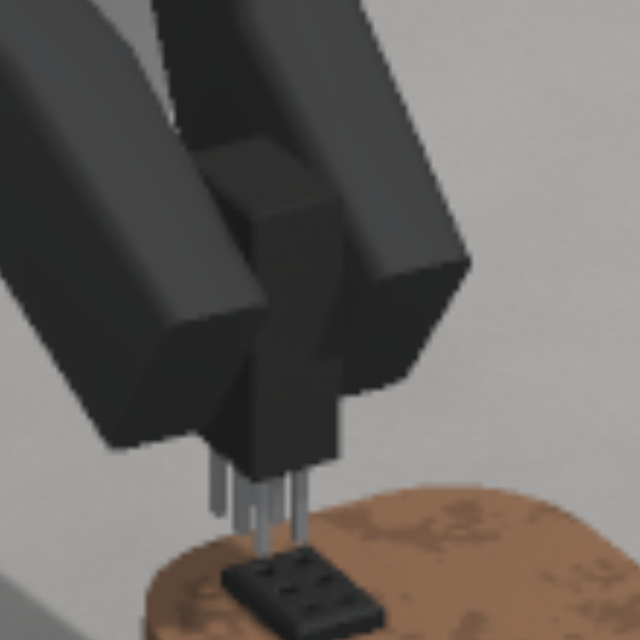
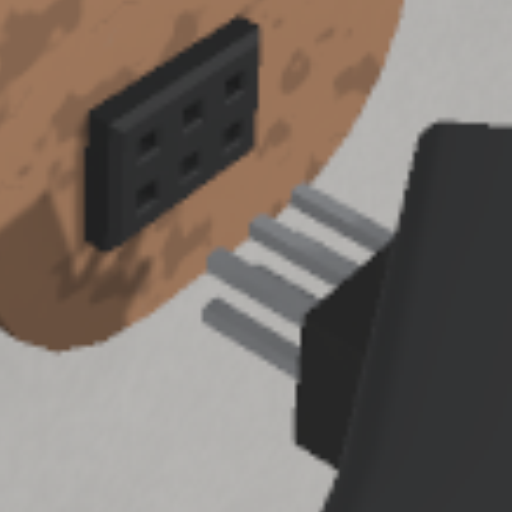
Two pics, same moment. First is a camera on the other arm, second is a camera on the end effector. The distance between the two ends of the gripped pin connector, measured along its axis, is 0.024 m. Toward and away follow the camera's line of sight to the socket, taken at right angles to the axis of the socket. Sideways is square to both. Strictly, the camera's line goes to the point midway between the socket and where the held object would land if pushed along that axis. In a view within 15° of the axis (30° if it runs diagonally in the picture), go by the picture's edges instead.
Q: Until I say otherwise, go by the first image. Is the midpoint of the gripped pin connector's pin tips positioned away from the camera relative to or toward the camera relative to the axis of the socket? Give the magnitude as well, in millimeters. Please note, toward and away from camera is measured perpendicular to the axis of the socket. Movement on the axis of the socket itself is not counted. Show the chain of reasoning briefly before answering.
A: The first image: tip at (258, 527), socket at (304, 584)
The second image: tip at (253, 250), socket at (192, 140)
Let g be the gap along the axis, d the offset away from the first image's camera, and s the offset to the right in the first image
s ≈ -2.8 mm
In the first image it looks 3.3 mm out along the axis: 0.86 g + 0.51 d = 3.3
In the second image it looks 4.5 mm out along the axis: 0.84 g - 0.53 d - 0.13 s = 4.5
Solving: g = 4.4 mm, d = -0.9 mm
So: 0.9 mm toward
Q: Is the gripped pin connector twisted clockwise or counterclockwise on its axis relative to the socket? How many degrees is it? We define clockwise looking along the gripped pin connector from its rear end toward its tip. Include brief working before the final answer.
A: Across its tip, its midline runs from (235, 534) to (282, 520)
Matched to the socket, that would run from (235, 534) to (282, 520)
So it's rolled about 0°
So: 0°
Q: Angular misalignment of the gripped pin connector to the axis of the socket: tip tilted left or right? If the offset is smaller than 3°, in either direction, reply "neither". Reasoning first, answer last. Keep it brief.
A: Tip at (258, 527)
20 mm back along its center line: (259, 230)
If it were straight, that would be at (265, 227)
The difference has a component of 5.2 px left
At about 17.34 px/mm, that's 5.2 / 17.34 = 0.3 mm
Its rear end leans asin(0.3 / 20) = 1° that way, so its tip points right
So: neither
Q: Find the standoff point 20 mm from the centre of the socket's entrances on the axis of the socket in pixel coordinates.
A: (312, 290)
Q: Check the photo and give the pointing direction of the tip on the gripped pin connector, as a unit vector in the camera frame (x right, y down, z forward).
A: [-0.05, 0.81, 0.58]
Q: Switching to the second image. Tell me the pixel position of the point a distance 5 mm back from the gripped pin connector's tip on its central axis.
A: (346, 304)
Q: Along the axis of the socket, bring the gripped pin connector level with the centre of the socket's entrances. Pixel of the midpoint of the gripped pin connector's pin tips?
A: (176, 206)
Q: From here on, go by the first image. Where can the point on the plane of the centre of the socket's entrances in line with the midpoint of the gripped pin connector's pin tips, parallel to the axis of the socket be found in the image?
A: (257, 589)
